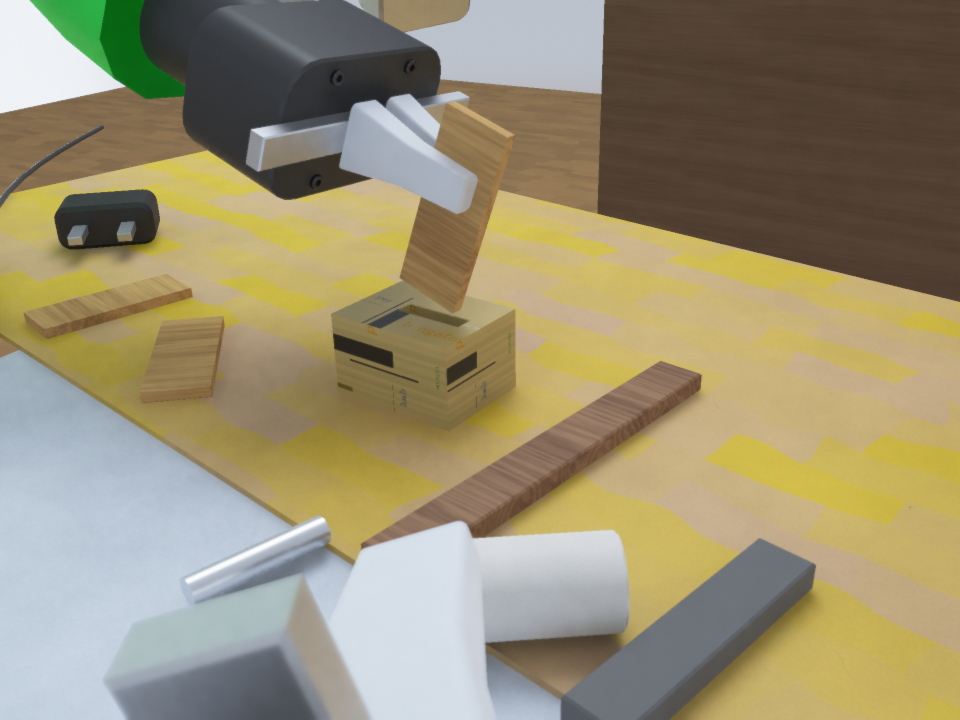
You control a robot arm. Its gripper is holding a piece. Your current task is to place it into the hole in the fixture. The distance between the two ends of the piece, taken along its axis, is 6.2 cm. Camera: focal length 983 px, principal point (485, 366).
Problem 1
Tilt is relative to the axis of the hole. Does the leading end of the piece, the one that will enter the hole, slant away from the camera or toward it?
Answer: away
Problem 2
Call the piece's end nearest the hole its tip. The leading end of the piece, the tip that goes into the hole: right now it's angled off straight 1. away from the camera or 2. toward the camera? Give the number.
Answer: 1
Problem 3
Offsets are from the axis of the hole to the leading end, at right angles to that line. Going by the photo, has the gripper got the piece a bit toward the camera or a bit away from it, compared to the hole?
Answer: A bit away from the camera, 2.2 mm.
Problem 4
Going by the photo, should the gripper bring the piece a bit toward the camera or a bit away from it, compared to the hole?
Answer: A bit toward the camera, 2.2 mm.
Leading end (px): (429, 294)
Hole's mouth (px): (433, 314)
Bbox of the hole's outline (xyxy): [397, 303, 469, 326]
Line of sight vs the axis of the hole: 67°
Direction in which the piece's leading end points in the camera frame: [-0.27, 0.79, 0.55]
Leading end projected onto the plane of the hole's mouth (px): (430, 312)
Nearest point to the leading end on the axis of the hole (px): (432, 296)
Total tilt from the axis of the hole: 19°
